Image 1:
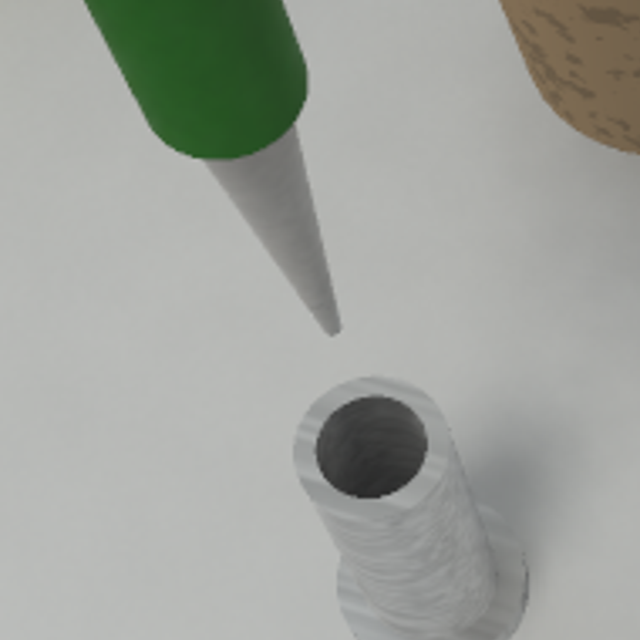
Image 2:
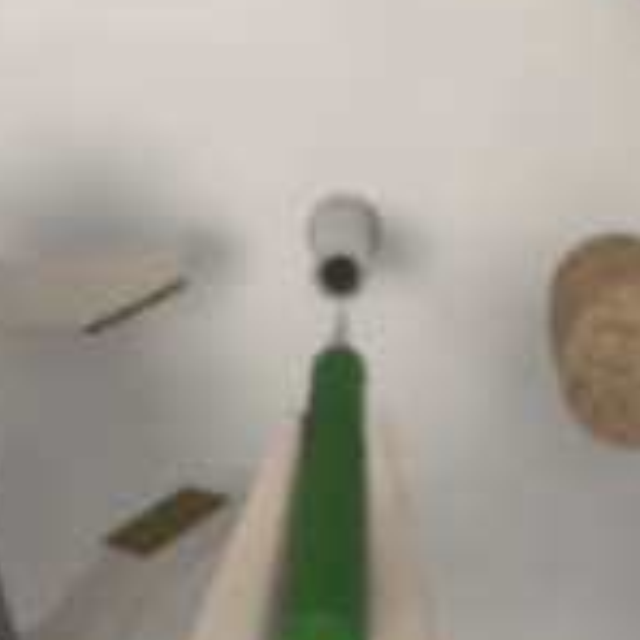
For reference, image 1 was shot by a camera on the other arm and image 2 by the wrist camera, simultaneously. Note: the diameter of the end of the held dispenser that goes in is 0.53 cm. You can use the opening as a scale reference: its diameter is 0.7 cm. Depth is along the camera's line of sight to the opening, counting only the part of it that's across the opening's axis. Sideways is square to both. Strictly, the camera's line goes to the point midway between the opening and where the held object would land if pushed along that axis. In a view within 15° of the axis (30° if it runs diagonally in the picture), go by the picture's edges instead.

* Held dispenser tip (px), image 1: (332, 327)
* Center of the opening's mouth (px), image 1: (371, 446)
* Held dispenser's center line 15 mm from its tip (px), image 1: (268, 184)
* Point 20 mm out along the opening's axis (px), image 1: (301, 292)
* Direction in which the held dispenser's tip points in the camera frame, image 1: [0.02, 0.34, 0.94]
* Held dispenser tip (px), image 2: (342, 311)
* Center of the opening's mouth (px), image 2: (340, 275)
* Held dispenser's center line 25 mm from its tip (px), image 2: (338, 375)
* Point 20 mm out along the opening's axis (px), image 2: (338, 319)
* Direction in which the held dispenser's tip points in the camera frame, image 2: [-0.03, -0.14, 0.99]
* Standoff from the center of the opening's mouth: 15 mm
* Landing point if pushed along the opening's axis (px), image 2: (344, 278)
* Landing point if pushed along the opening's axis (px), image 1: (381, 440)
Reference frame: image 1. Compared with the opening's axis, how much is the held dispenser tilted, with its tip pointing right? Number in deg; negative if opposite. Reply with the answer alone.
0
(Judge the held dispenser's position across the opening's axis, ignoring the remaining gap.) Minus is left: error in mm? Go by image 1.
1 mm
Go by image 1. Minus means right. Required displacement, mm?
1 mm
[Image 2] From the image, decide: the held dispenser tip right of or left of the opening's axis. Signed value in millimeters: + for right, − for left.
1
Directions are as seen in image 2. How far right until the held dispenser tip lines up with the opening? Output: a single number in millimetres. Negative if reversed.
-1
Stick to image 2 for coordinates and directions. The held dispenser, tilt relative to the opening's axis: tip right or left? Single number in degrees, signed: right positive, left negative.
0
